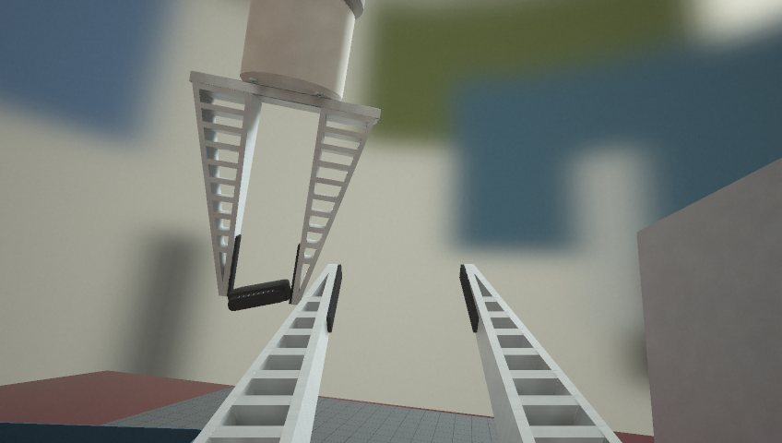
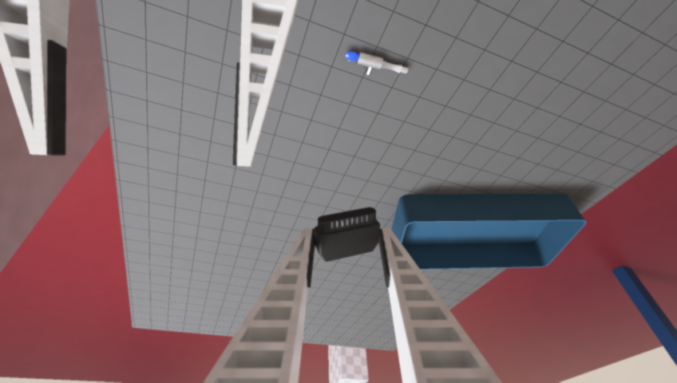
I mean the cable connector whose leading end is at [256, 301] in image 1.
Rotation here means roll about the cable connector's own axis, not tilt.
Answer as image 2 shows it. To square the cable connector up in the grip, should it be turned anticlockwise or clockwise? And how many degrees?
18° clockwise
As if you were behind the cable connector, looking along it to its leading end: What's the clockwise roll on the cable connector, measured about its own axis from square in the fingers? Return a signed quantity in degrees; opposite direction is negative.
18
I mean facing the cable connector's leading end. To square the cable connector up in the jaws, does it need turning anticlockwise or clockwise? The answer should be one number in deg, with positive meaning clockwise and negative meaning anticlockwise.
18
